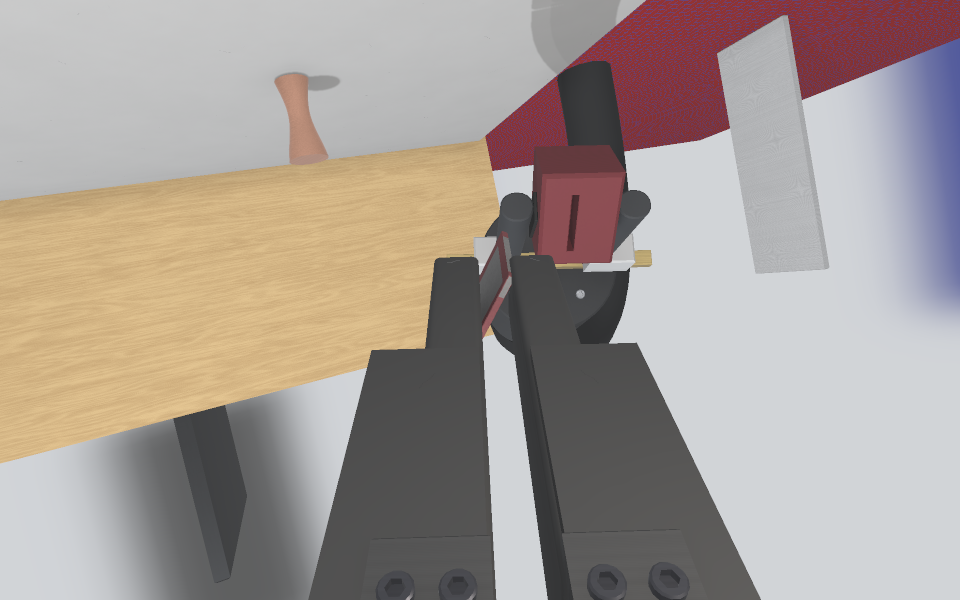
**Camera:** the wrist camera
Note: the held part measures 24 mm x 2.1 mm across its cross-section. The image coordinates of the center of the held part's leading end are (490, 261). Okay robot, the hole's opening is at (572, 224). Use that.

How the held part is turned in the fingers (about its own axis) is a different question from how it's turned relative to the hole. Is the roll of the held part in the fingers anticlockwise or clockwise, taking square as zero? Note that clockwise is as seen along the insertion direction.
Clockwise
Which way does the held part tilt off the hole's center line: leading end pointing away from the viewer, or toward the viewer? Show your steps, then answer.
If it were straight, the held part would be seen about 32° from end-on
It's seen about 27° from end-on
Its back end leans 32 - 27 = 5° toward the viewer, so its leading end points away from the viewer
=> Away
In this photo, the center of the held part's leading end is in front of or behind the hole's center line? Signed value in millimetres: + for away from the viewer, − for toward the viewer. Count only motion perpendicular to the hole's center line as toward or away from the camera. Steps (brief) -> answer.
Leading end at (490, 261), hole at (572, 224)
Gap along the axis ≈ 28.5 mm
Pushed straight in, it lands at (487, 222)
Its miss has a component of 20.8 px toward the viewer
Scale that way ≈ 2.25 px/mm
Offset = 20.8 / 2.25 = 9.2 mm
=> -9.2
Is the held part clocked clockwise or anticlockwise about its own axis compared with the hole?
Clockwise
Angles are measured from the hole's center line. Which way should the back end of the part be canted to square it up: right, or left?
It should be canted left.
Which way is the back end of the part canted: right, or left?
It's canted right.
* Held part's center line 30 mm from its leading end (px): (494, 306)
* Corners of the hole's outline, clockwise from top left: (572, 195), (579, 195), (573, 251), (566, 251)
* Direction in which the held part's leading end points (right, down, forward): [-0.02, -0.51, 0.86]
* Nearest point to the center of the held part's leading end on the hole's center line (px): (586, 263)
